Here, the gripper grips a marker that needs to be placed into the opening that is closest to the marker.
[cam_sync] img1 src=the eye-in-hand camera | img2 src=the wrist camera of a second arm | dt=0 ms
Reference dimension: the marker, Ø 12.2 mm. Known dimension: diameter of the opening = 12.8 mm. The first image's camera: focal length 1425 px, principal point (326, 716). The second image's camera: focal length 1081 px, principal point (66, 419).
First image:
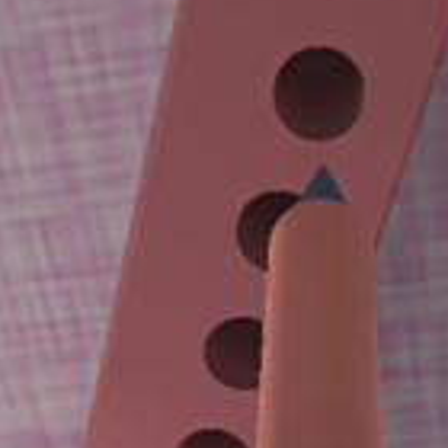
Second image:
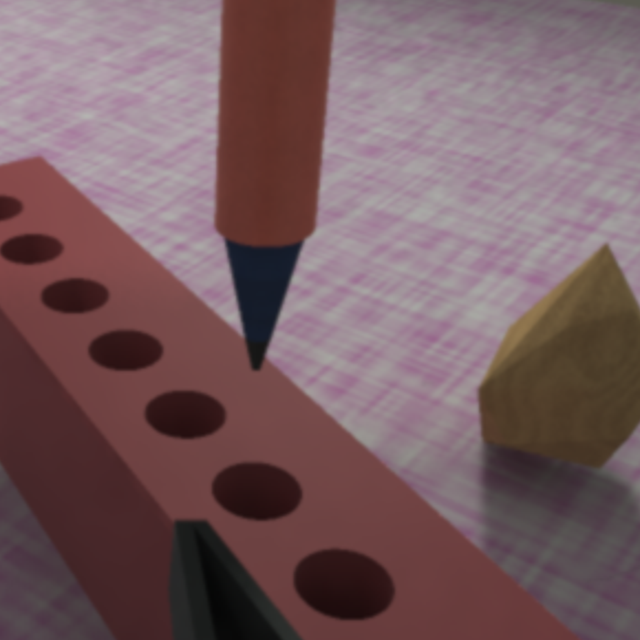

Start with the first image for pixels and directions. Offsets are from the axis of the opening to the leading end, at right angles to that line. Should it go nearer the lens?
Yes

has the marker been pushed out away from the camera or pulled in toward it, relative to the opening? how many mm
pushed out away from the camera, 2.0 mm

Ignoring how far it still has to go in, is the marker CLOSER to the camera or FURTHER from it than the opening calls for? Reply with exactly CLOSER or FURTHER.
FURTHER

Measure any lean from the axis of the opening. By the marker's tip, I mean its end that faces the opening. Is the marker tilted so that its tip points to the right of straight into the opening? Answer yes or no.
yes

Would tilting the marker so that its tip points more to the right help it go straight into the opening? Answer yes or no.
no

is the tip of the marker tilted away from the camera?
no

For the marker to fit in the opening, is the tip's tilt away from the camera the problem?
No
